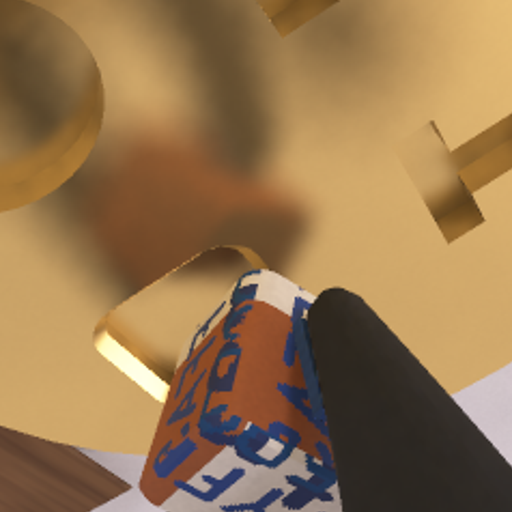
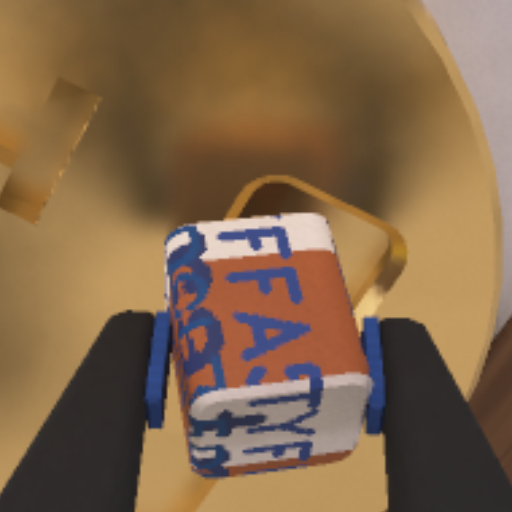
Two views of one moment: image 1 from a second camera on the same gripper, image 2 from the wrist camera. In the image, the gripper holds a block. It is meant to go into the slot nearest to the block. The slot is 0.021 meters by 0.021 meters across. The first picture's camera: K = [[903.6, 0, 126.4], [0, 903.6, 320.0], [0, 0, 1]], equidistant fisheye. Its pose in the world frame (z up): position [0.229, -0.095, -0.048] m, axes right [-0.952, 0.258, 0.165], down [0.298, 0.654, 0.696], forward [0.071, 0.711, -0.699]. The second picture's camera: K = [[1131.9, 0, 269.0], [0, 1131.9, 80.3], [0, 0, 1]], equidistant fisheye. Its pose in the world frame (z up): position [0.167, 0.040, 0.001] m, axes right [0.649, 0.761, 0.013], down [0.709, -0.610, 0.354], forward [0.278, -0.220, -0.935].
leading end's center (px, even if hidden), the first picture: (280, 343)
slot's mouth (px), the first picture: (204, 332)
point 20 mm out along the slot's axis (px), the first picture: (242, 450)
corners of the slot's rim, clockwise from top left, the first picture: (95, 332), (231, 246), (306, 331), (182, 405)
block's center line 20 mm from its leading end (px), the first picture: (253, 466)
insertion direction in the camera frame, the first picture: [-0.17, -0.70, 0.70]
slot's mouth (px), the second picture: (296, 274)
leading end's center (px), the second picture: (243, 265)
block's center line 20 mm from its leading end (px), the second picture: (272, 401)
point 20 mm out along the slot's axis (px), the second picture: (302, 360)
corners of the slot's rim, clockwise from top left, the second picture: (265, 178), (404, 246), (324, 361), (189, 300)
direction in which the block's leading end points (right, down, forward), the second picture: [-0.18, -0.68, 0.71]
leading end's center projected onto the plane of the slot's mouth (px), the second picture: (244, 237)
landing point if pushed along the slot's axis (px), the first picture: (265, 304)
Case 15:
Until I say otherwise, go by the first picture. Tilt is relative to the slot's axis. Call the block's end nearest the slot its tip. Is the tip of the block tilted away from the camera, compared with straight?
Yes
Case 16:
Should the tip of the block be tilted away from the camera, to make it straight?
No
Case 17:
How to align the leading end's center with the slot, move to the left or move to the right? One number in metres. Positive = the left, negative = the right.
0.0088
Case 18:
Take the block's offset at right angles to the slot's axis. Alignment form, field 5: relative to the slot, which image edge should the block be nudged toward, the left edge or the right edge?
Left edge
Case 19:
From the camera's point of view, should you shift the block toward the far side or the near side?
The far side
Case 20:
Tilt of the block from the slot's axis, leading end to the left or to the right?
right
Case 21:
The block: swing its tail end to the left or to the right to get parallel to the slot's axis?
right
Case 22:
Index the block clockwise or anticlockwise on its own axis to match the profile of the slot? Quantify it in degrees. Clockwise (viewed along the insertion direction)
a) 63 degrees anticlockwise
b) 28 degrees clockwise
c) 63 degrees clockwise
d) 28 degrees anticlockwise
b
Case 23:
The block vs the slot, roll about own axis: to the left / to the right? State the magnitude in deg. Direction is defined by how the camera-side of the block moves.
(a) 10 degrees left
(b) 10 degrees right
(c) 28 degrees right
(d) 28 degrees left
d
